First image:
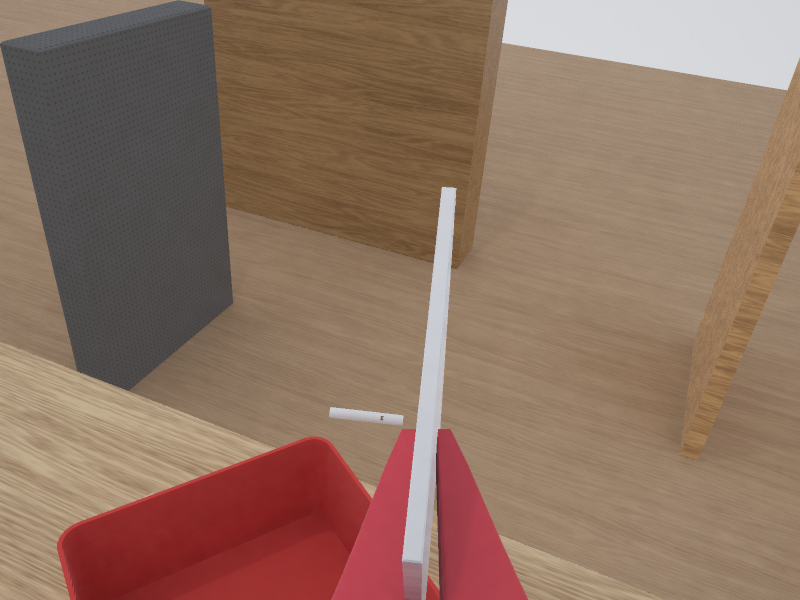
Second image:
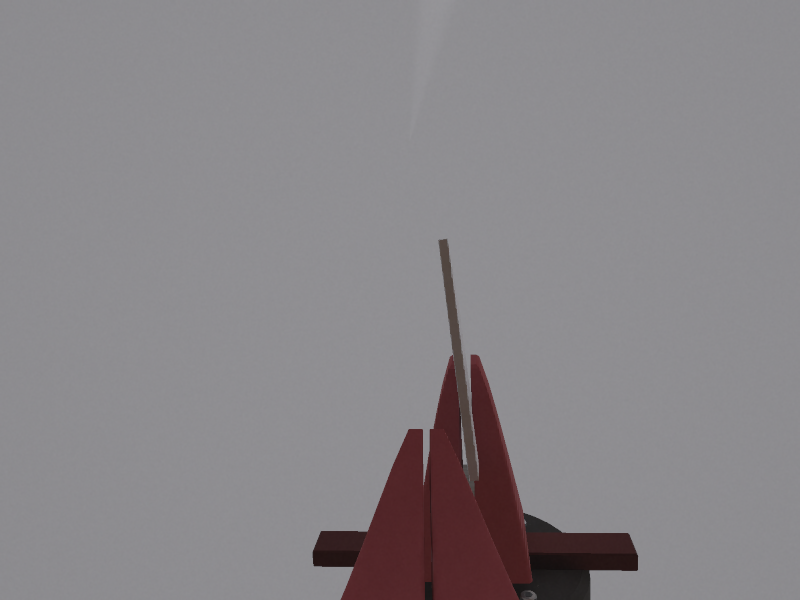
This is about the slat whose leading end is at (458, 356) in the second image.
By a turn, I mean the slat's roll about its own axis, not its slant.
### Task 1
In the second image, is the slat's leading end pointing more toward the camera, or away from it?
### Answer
Toward

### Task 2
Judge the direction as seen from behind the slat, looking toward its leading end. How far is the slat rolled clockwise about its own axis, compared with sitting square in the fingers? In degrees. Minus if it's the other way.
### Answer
6

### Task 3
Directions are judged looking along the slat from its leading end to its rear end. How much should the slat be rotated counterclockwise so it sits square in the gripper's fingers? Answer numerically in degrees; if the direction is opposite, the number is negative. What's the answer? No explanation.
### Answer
-6

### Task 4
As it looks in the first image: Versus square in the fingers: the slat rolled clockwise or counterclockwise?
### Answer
Clockwise

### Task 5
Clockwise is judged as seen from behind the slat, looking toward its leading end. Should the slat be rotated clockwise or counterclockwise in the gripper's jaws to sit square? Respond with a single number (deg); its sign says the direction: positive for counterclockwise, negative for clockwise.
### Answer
6
